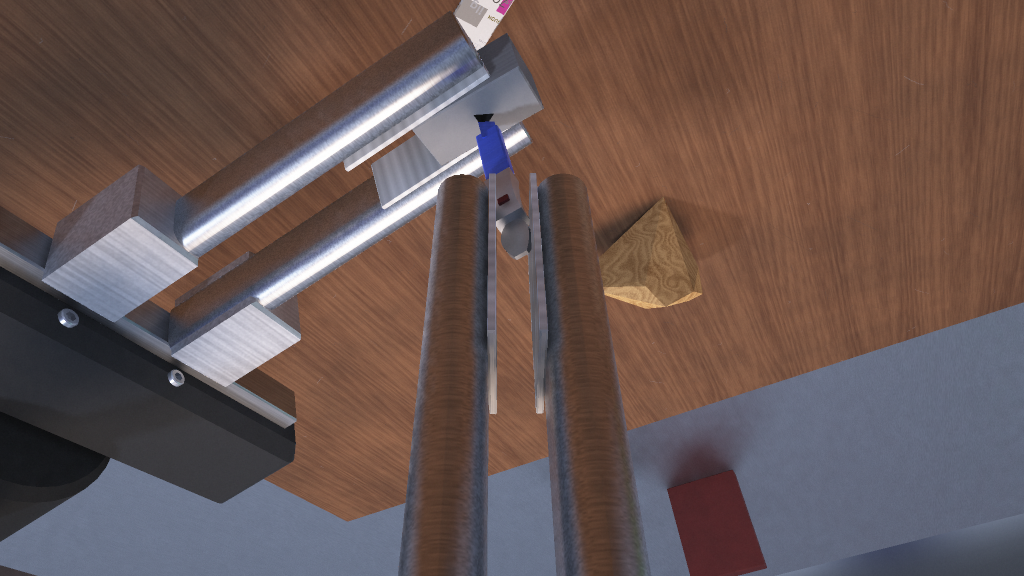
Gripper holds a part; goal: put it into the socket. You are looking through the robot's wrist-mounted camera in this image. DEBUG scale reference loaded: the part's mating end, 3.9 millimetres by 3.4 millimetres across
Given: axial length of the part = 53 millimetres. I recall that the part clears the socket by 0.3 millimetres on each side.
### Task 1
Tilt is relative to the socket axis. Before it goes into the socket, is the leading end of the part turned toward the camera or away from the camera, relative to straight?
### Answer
away

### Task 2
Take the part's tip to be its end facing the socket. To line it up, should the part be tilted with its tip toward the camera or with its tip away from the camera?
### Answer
Tilt it 9° with its tip toward the camera.

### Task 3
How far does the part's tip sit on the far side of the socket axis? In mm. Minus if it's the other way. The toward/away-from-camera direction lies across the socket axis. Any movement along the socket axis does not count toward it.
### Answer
0.0

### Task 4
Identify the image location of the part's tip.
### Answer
x=486, y=125

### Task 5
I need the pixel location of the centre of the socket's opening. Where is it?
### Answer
x=483, y=119

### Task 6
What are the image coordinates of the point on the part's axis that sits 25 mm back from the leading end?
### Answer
x=500, y=177

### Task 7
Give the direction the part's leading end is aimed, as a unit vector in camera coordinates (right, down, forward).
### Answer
[-0.15, -0.62, 0.77]

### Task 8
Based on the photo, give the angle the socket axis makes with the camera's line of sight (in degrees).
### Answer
35

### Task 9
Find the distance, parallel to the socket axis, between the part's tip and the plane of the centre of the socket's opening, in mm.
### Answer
2.7 mm

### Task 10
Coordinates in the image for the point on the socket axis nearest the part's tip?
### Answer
x=485, y=125

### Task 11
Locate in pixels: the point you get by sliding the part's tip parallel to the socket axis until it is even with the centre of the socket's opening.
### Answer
x=484, y=119

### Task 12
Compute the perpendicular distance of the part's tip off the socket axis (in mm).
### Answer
0.2
